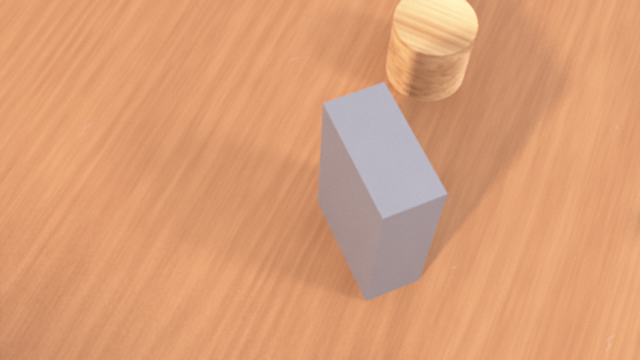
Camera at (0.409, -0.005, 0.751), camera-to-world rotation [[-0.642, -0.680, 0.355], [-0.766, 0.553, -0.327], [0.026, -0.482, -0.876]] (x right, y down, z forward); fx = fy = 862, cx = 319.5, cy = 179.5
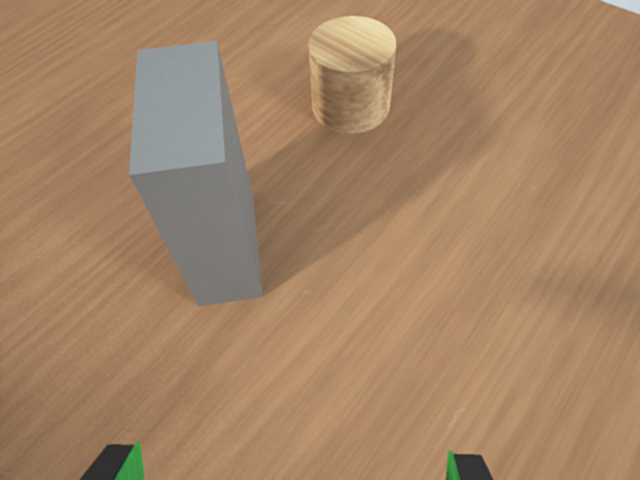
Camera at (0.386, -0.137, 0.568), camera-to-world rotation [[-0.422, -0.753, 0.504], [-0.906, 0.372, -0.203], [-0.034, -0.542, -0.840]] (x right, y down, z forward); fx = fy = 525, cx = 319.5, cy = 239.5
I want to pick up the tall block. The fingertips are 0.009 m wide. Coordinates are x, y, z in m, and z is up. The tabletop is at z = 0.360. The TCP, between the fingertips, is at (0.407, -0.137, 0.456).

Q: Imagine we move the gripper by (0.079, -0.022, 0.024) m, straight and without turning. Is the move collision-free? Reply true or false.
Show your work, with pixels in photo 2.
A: Path of the gripper's tip: (292, 463) to (239, 91)
Height above the table: 0.096 m to 0.120 m
Nothing is in the way.
Answer: true

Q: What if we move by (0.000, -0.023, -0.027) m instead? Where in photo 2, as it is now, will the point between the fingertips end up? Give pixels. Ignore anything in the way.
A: (384, 441)

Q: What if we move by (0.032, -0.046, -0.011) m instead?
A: (407, 275)

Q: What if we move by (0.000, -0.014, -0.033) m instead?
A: (350, 462)
